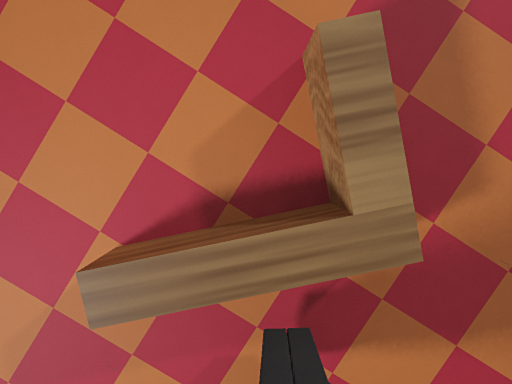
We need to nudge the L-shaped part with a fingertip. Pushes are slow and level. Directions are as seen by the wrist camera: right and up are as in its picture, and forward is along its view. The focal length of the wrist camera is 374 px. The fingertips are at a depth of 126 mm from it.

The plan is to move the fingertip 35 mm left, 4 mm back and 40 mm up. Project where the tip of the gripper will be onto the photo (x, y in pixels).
(180, 235)

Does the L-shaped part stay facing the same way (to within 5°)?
No
